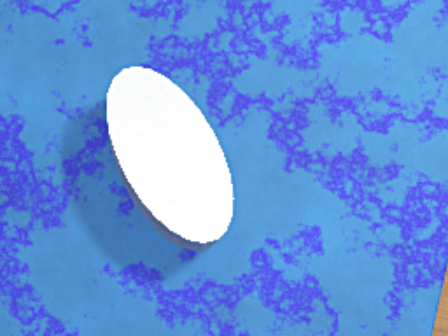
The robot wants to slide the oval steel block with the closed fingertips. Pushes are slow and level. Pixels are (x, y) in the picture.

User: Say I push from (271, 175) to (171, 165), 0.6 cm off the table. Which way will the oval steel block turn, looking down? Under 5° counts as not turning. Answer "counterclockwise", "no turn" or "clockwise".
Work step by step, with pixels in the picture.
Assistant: In the picture, it goes mostly left.
The center of mass is at (168, 162). Projected to the push's height, it's at (167, 167).
The push's line passes through the center of mass.
Pushing left, through the center of mass, slides it with almost no turn.
Answer: no turn
